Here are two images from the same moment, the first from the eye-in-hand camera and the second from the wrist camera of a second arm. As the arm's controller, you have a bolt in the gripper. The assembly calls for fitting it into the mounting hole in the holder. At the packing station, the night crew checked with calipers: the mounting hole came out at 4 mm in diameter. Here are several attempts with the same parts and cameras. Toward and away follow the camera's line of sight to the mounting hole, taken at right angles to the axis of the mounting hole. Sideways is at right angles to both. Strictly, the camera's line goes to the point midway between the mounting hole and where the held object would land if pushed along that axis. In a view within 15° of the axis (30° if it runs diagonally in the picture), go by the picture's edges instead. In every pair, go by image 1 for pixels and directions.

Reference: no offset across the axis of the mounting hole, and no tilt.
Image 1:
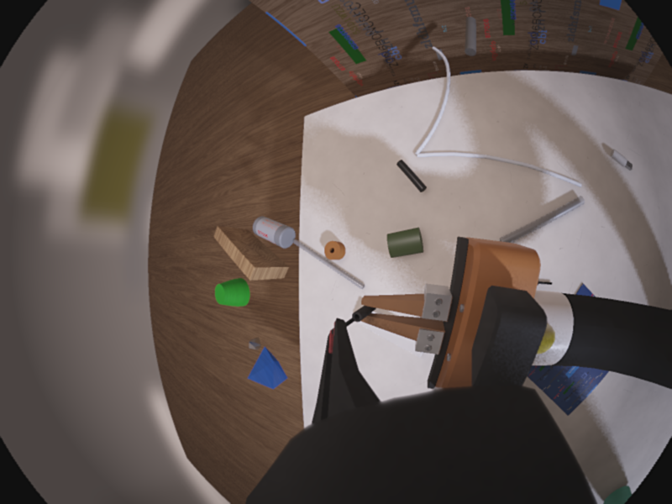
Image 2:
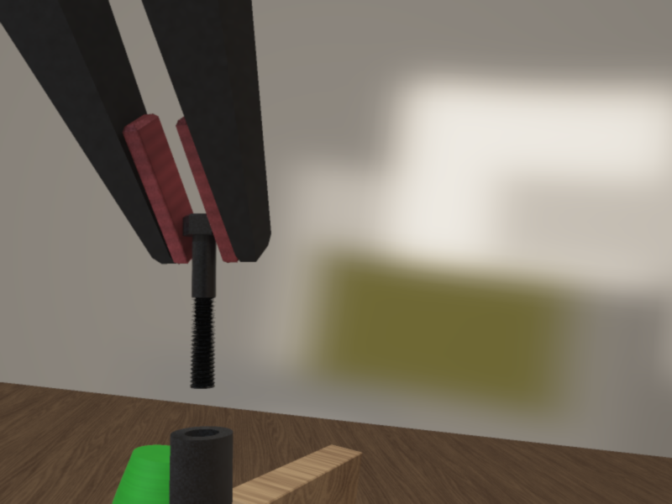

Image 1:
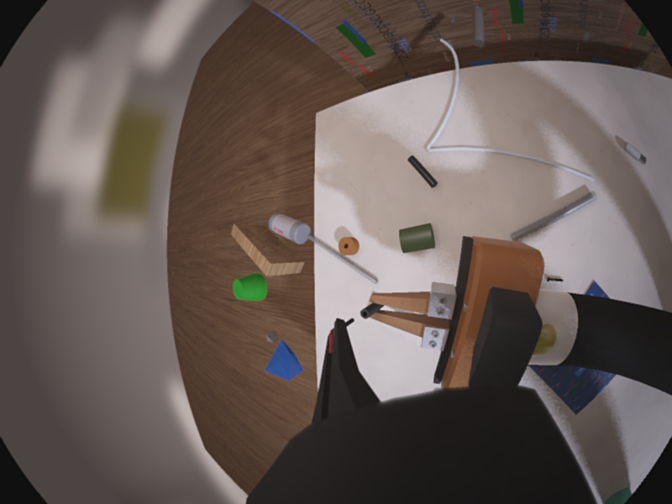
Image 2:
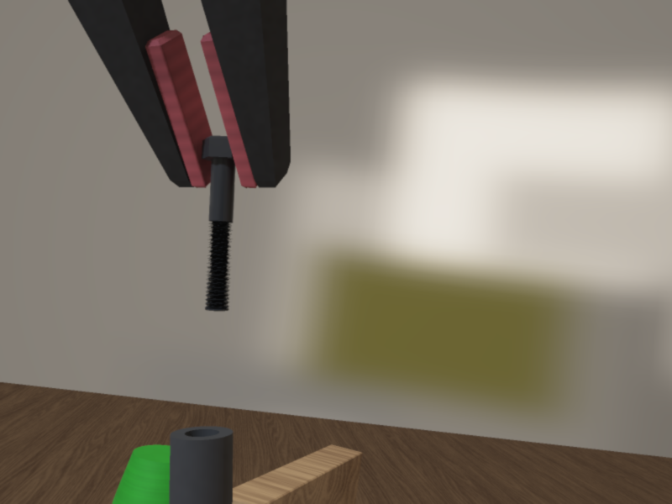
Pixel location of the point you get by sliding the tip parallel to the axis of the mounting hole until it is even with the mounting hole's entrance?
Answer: (364,312)

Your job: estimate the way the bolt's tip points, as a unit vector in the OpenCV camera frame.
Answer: [0.54, -0.11, 0.83]

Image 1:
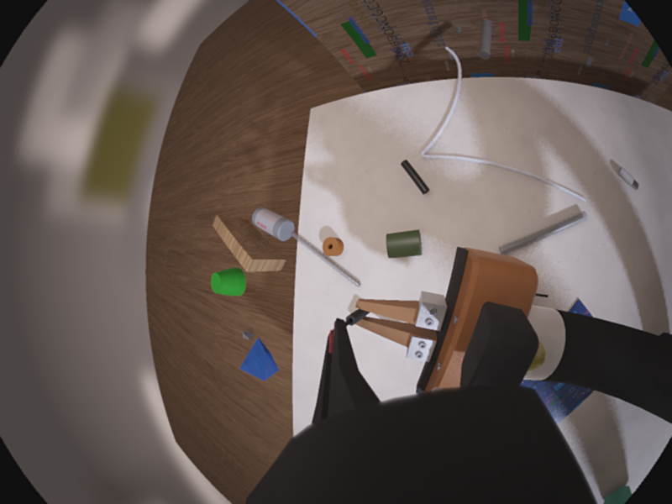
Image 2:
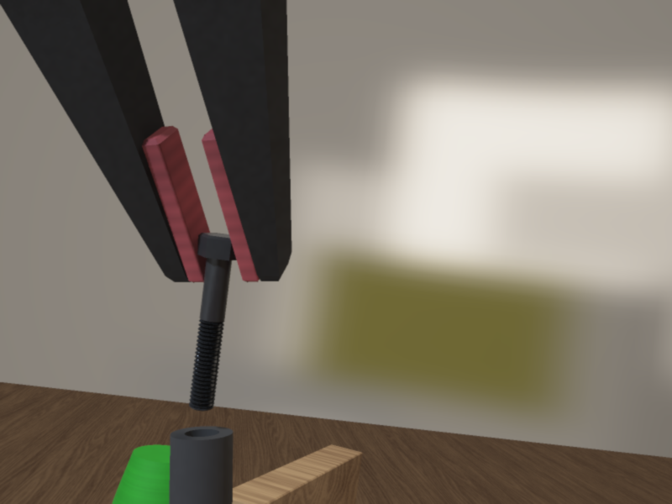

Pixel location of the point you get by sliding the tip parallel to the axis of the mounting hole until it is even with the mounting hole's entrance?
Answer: (350,320)

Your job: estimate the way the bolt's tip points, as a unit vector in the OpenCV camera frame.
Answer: [0.37, 0.00, 0.93]
